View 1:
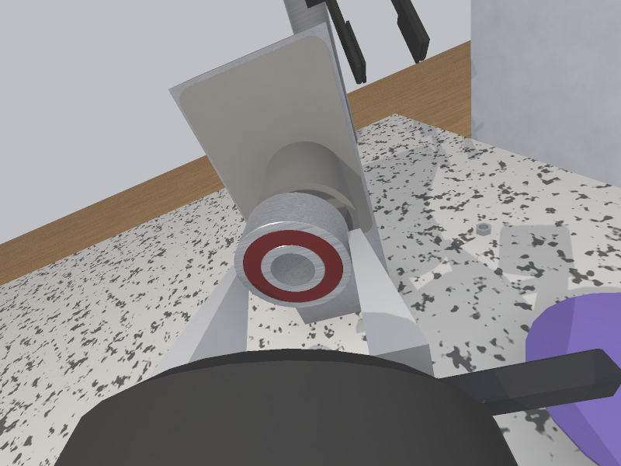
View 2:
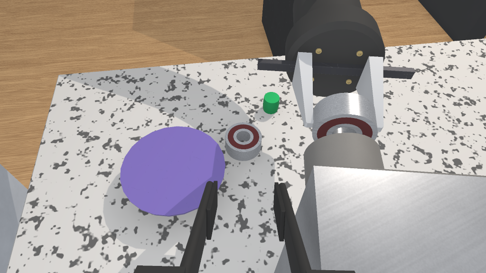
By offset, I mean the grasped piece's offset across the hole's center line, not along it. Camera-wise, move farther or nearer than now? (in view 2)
Farther
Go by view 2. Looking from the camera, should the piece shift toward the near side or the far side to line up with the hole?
Far side
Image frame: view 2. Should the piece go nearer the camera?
No
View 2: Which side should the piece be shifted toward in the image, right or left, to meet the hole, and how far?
Left, 4.3 mm
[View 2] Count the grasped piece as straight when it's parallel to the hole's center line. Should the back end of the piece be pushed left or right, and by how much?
Left, 4°
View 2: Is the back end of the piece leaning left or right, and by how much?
Right, 4°
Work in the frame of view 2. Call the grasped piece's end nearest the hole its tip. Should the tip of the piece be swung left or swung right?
It should be swung right.
